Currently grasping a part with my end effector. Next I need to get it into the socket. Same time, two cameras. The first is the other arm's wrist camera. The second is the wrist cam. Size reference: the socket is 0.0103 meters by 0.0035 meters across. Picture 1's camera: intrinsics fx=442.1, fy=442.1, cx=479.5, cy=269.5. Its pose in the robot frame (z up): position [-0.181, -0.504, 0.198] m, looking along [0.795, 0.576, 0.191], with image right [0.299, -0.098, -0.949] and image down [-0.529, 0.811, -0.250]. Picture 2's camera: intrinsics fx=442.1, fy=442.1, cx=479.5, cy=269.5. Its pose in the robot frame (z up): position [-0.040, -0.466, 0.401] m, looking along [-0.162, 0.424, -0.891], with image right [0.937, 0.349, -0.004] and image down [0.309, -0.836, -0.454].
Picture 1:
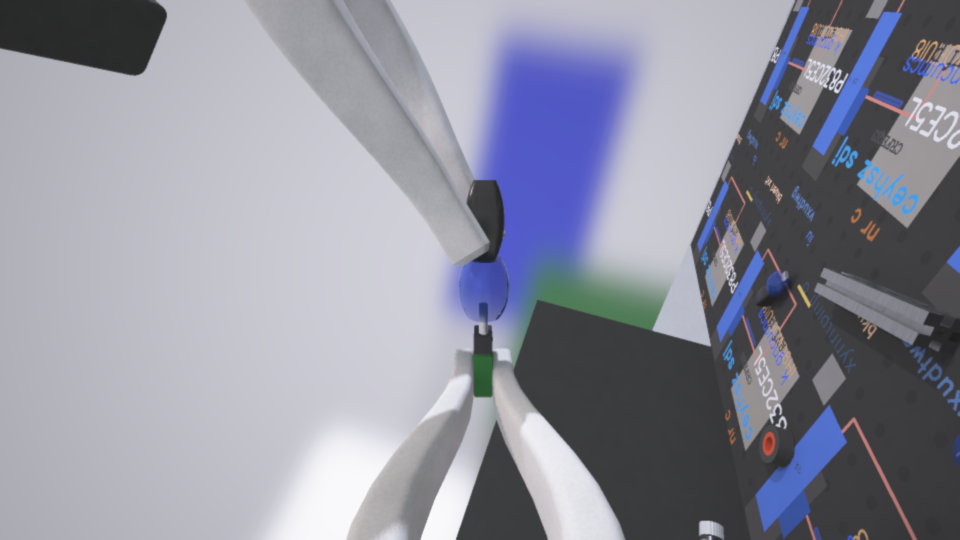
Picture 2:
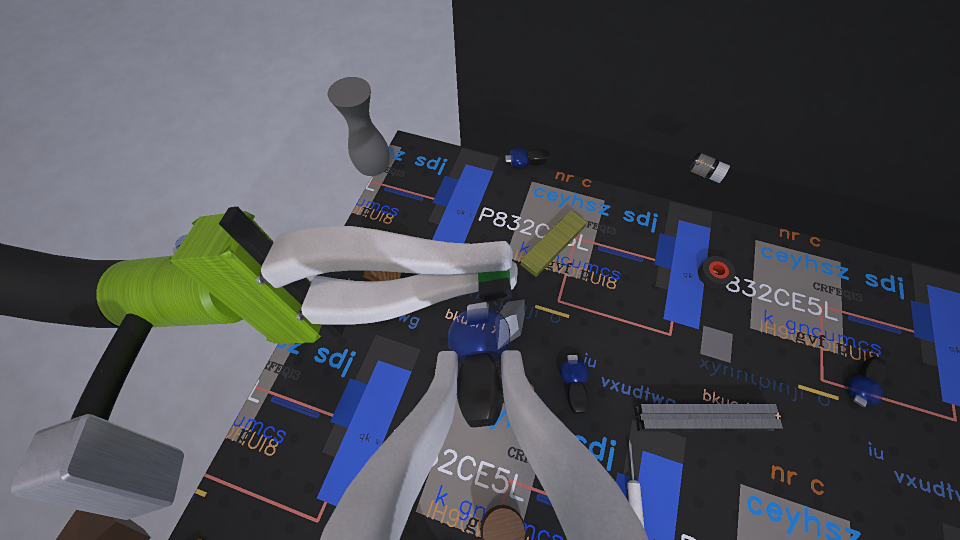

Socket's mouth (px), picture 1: (483,330)
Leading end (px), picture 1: (483,329)
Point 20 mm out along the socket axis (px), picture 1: (483,277)
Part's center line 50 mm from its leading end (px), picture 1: (484,185)
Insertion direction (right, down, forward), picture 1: [0.00, 0.98, 0.19]
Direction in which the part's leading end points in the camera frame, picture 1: [-0.01, 0.98, 0.19]
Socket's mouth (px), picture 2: (495,296)
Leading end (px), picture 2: (477,305)
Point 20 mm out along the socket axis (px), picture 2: (497,336)
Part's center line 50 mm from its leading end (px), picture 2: (480,418)
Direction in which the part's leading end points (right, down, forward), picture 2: [-0.03, -0.78, 0.62]
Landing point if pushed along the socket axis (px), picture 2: (477,299)
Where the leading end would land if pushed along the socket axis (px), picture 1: (483,337)
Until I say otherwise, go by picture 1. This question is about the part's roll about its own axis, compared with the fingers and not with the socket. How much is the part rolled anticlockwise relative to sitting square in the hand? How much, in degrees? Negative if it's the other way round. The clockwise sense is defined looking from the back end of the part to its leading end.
15
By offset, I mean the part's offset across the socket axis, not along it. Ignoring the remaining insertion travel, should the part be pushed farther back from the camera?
Yes.
